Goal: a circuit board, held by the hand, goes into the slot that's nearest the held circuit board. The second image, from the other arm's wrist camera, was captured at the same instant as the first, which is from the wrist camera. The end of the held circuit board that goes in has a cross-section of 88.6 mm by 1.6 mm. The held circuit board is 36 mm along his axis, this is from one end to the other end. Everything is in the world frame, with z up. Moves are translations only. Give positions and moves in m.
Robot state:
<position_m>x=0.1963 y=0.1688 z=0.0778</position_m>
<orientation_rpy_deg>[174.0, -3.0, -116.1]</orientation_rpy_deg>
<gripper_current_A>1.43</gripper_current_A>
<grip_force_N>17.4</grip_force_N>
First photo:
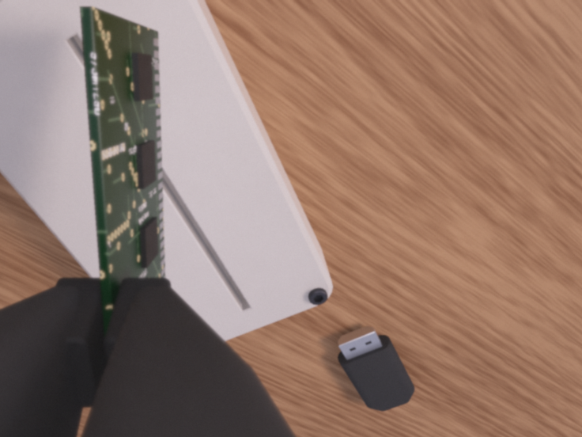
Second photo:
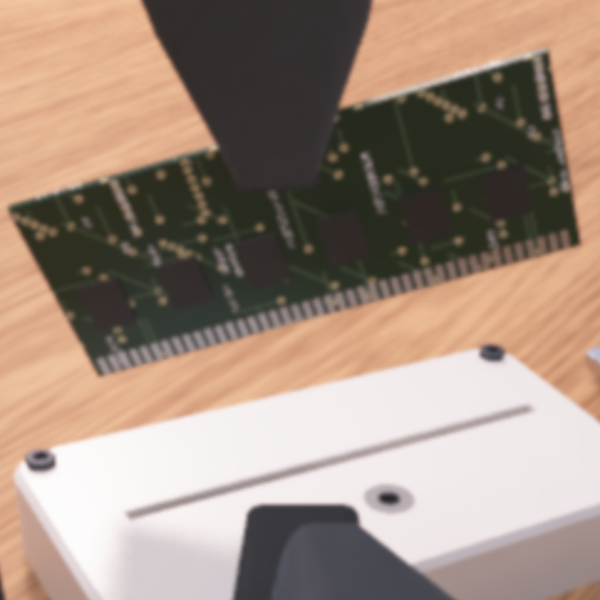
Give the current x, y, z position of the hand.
x=0.1963 y=0.1688 z=0.0778
